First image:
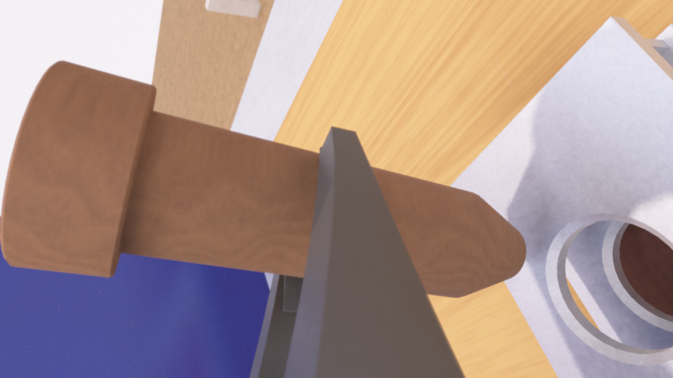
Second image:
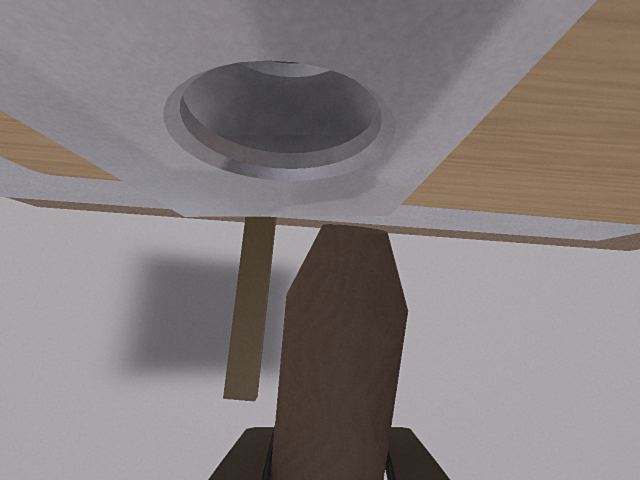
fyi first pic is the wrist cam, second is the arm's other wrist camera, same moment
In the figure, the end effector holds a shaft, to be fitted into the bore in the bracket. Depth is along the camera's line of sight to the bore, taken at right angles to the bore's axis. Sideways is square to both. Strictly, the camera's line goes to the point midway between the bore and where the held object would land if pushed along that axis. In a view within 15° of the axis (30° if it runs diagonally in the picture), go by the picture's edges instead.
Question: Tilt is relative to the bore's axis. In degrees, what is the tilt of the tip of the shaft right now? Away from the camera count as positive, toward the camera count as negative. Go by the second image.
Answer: -18°

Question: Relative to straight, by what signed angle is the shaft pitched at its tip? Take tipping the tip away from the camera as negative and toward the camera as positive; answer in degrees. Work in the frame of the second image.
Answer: +18°

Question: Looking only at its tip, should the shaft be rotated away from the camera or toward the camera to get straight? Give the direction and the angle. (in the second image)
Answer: Away from the camera, 18°

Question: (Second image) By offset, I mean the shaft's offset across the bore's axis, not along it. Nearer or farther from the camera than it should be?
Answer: farther

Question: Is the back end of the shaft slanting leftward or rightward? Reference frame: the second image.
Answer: It slants leftward.

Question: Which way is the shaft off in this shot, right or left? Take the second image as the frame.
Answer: It's off to the right.

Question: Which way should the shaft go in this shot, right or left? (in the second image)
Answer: It should go left.
